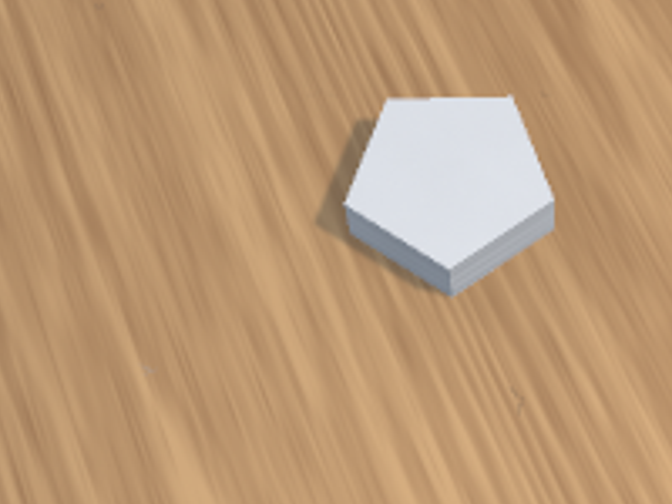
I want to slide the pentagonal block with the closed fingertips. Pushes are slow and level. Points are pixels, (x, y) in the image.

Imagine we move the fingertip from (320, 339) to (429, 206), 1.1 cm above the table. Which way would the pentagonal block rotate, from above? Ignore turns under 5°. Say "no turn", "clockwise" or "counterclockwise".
no turn
